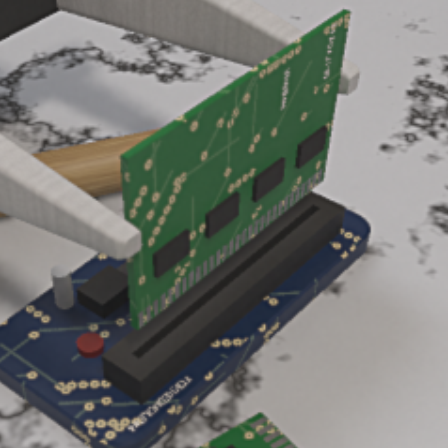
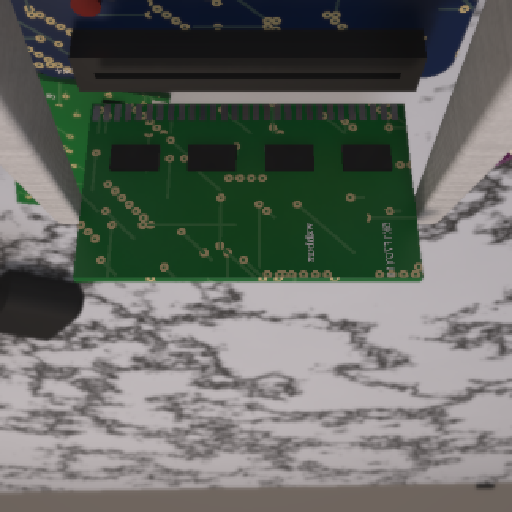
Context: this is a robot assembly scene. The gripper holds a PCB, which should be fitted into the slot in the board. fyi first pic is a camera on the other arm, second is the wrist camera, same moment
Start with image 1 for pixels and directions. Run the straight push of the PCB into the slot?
Yes. It's lined up and straight, so push it straight in.
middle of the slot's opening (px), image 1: (233, 275)
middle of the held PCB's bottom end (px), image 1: (235, 248)
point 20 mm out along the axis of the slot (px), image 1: (238, 193)
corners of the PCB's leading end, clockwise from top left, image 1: (134, 324), (314, 180), (321, 183), (141, 328)
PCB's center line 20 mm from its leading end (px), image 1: (240, 160)
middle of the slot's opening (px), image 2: (247, 75)
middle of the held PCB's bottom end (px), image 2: (248, 105)
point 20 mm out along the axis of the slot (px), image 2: (247, 163)
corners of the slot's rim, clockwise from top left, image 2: (96, 72), (398, 72), (396, 79), (98, 79)
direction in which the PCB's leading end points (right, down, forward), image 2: [0.00, -0.91, 0.42]
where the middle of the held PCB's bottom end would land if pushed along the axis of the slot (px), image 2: (248, 75)
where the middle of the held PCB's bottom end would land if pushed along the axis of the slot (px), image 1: (233, 275)
